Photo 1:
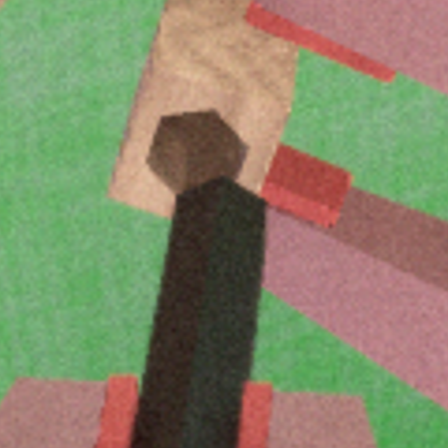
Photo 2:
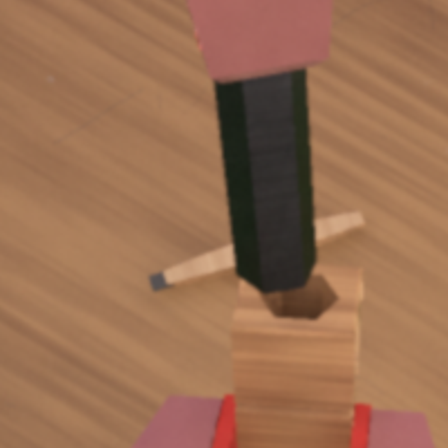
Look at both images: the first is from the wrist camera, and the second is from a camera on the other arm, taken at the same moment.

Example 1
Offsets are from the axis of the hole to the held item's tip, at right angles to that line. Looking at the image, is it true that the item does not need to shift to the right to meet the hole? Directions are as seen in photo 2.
No
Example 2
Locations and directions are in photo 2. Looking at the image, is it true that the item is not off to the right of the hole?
Yes
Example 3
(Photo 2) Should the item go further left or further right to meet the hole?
right
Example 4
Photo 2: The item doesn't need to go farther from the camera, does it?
Yes, it does.
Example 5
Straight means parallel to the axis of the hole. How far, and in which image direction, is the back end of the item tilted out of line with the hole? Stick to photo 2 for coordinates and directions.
3.0° to the left
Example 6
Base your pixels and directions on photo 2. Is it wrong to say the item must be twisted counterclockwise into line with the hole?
Yes
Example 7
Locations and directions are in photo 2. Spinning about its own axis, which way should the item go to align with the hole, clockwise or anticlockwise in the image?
It should go clockwise.
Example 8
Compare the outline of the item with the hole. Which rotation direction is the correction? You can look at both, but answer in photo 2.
Clockwise
